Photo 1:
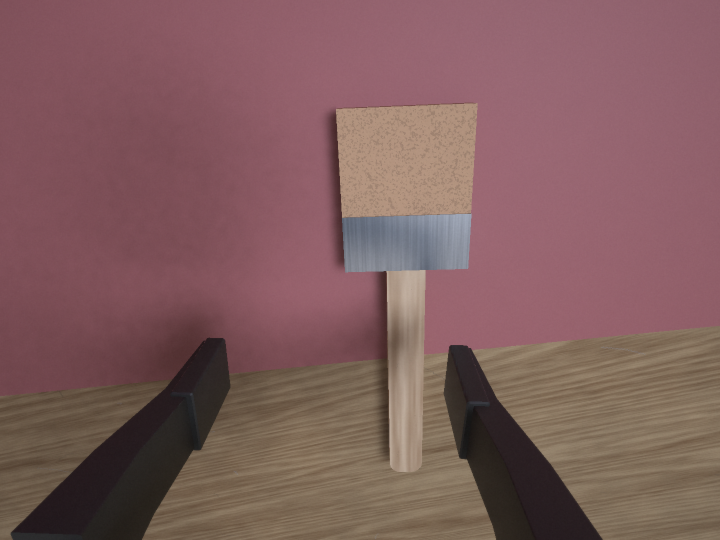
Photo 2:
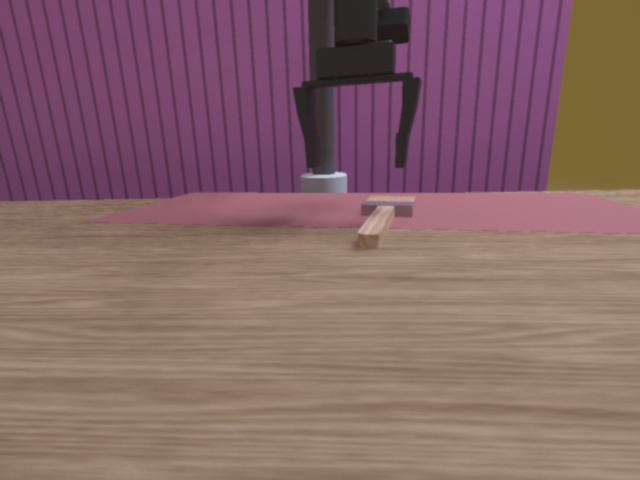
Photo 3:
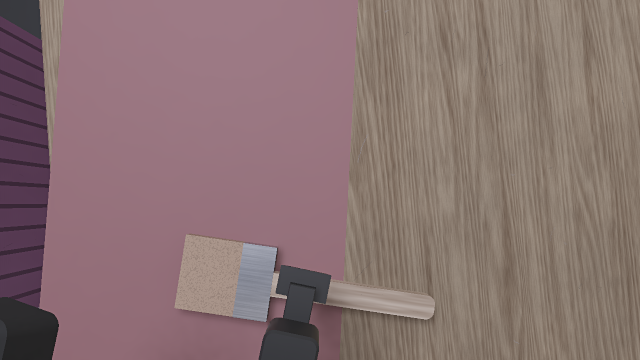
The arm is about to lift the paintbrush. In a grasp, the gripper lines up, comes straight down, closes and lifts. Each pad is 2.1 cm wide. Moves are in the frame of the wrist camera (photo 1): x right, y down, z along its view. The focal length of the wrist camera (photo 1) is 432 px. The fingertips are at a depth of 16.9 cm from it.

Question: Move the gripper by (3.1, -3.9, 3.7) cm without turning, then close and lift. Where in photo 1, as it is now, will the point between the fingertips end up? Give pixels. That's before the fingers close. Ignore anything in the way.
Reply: (407, 266)

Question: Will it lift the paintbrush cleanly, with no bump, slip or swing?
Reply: Yes.

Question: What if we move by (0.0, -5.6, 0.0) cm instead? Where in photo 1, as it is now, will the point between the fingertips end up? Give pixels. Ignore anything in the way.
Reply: (336, 222)
